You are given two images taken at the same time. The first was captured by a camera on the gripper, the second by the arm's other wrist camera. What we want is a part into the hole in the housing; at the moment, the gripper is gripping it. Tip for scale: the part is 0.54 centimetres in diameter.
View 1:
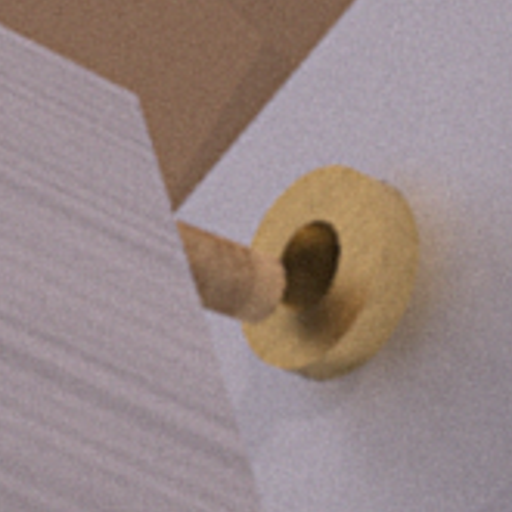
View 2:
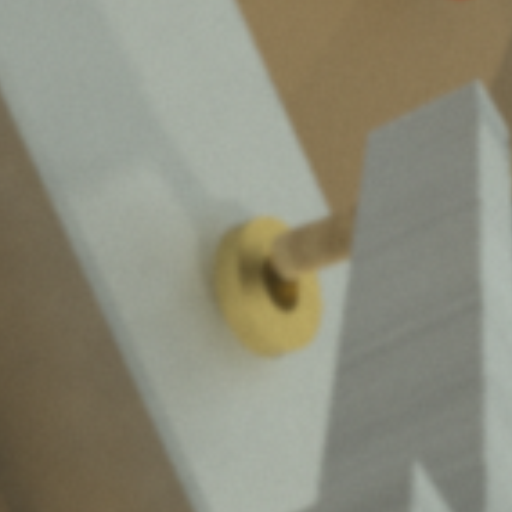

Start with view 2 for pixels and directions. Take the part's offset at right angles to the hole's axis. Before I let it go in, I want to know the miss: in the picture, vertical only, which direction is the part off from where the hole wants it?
Up
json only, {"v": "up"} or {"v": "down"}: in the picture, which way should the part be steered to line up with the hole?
{"v": "down"}
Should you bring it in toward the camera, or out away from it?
Out away from it
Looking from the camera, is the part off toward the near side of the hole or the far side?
Near side
